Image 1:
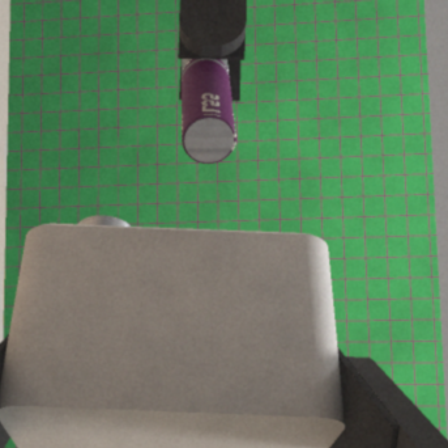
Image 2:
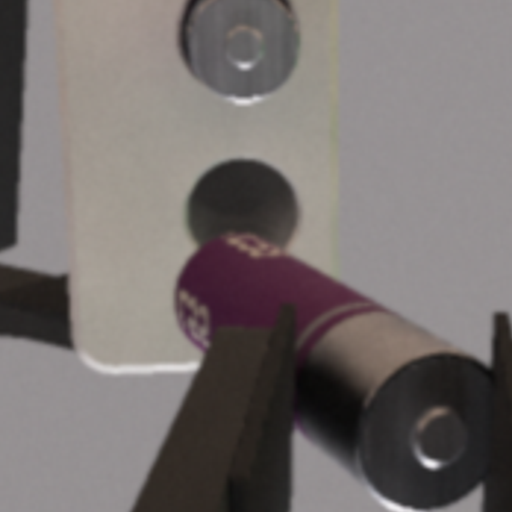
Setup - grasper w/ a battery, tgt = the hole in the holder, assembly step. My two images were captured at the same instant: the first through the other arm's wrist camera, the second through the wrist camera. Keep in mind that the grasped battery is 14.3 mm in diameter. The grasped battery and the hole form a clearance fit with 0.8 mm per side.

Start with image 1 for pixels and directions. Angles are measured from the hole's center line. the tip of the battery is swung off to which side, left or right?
right

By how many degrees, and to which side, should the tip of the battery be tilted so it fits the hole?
2.1° to the left

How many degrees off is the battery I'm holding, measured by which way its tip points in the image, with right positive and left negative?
2.1°

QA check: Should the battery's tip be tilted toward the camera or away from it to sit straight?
The tip should be tilted 17.1° away from the camera.

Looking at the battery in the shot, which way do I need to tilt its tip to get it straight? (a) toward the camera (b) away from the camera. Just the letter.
b

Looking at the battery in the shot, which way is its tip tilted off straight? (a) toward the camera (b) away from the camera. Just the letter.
a

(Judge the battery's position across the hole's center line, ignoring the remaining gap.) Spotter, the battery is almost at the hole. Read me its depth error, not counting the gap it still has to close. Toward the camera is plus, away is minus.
+3.1 mm

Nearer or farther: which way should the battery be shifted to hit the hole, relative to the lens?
Farther
